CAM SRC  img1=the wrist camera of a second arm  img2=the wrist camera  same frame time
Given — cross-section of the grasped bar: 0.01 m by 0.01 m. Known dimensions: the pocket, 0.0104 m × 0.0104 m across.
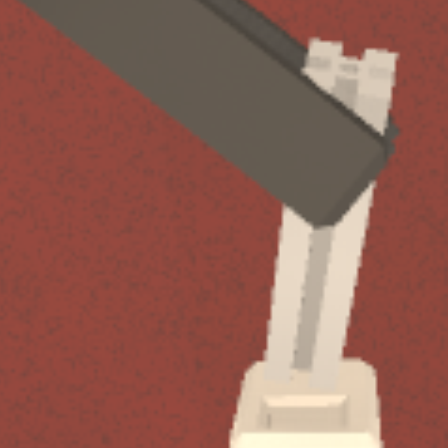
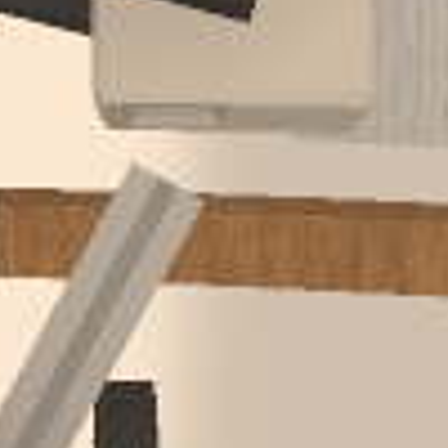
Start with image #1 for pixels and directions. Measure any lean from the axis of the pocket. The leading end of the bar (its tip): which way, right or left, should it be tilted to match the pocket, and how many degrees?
Right, 6.8°
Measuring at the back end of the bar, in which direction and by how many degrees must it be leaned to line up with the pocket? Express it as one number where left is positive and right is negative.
+6.8°
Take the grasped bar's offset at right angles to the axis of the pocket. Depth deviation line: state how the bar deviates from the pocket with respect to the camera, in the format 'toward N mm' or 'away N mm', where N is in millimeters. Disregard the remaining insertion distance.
toward 0.9 mm
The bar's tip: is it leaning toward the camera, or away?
away
